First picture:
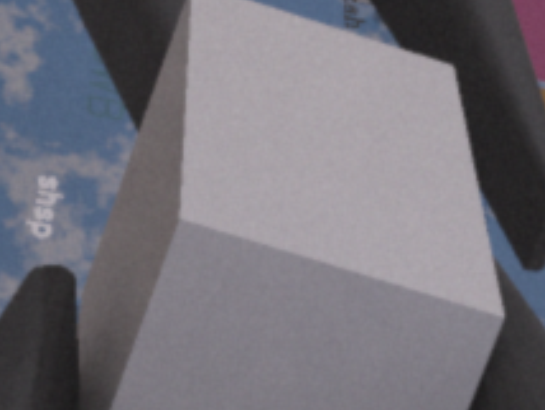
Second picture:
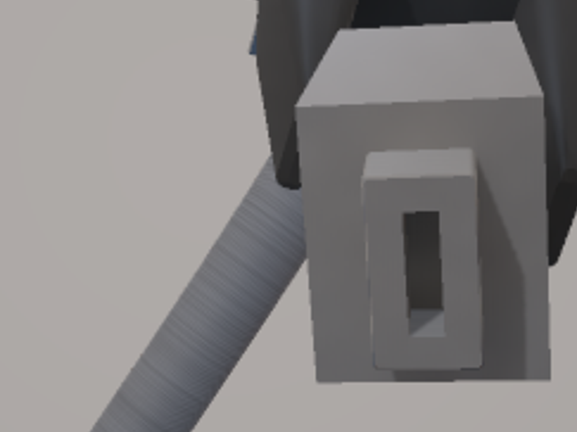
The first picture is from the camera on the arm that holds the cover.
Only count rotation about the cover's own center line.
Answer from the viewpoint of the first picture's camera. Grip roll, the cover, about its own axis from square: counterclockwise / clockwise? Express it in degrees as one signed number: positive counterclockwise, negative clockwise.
-20.0
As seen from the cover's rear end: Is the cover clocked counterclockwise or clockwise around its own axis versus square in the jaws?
Clockwise
